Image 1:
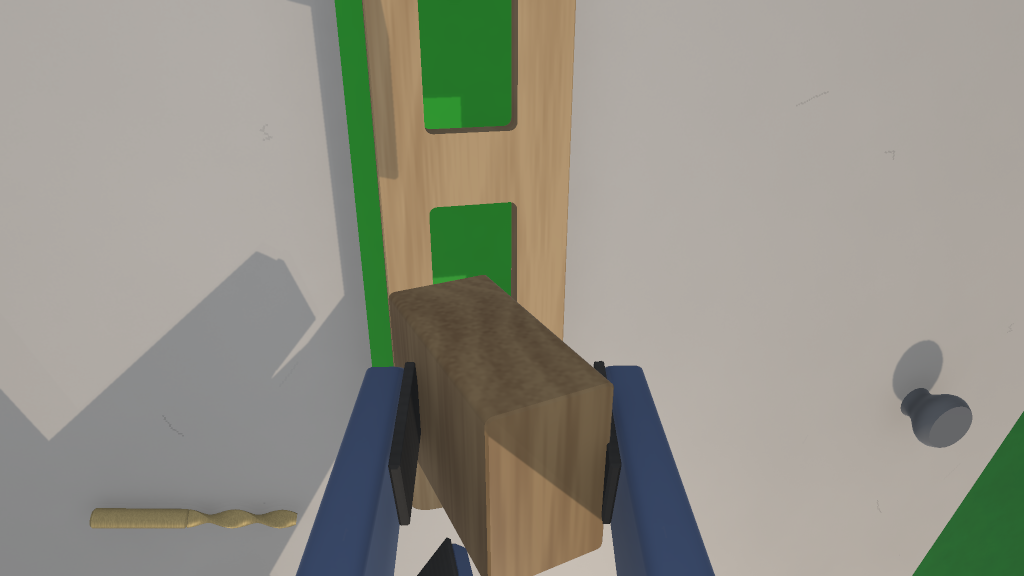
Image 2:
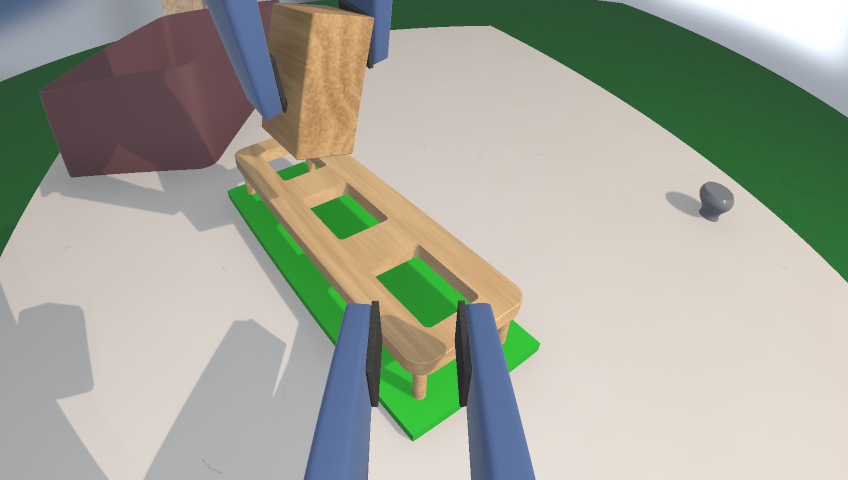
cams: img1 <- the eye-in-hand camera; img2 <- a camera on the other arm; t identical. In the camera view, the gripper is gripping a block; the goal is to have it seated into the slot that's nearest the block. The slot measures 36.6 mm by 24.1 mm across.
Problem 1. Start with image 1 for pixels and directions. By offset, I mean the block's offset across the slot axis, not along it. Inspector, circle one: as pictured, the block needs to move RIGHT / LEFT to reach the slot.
Right
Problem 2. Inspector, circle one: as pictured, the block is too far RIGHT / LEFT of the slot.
Left
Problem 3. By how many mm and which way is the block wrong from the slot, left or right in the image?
15.0 mm left
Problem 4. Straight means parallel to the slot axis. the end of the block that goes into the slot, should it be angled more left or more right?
right
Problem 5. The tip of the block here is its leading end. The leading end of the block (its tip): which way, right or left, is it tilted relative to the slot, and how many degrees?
Left, 13°
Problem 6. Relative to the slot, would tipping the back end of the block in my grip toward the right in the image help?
No
